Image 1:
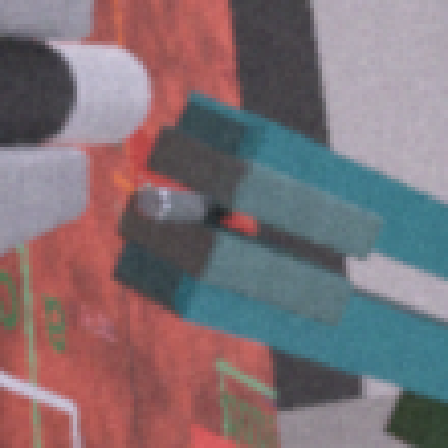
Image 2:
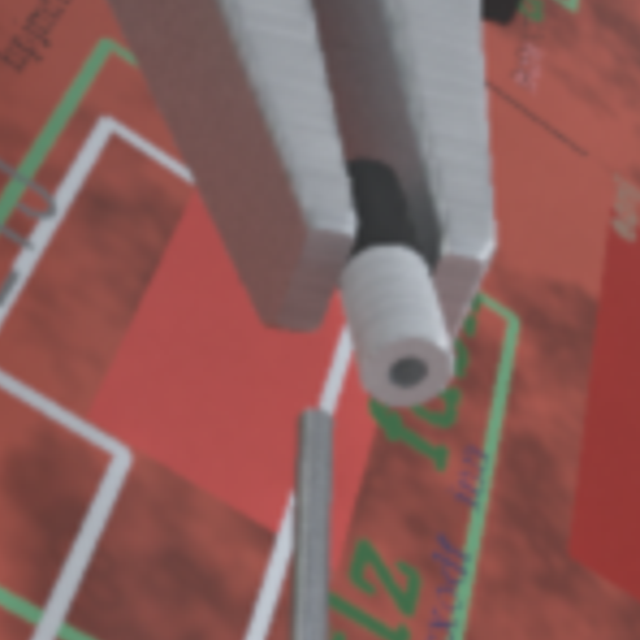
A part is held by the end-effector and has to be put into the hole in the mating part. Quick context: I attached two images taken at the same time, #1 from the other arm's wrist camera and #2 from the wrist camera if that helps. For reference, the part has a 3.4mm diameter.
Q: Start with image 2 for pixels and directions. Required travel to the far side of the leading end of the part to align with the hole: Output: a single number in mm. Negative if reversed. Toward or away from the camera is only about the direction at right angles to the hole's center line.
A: 5.6
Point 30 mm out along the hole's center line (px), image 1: [232, 98]
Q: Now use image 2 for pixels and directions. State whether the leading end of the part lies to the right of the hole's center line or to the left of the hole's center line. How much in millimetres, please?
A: Left, 9.4 mm
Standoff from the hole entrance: 9.4 mm
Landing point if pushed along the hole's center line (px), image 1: [108, 207]
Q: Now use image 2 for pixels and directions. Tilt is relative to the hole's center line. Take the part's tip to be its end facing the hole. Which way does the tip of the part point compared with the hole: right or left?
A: Right
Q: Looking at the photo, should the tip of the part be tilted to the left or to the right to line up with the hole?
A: To the left.
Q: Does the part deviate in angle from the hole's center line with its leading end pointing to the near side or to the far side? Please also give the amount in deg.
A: Near side, 12°
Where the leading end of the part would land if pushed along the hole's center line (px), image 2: [302, 352]
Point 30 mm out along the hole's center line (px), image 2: [469, 598]
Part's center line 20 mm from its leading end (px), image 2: [308, 610]
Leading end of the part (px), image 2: [315, 416]
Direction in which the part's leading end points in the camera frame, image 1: [-0.12, -0.04, -0.99]
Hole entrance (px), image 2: [408, 372]
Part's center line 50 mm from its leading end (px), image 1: [219, 210]
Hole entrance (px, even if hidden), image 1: [108, 94]
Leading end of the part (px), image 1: [151, 202]
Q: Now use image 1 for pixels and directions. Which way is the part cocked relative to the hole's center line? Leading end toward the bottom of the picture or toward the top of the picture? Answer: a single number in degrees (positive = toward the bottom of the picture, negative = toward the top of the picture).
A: -3
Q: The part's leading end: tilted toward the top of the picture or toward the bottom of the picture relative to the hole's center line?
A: Up
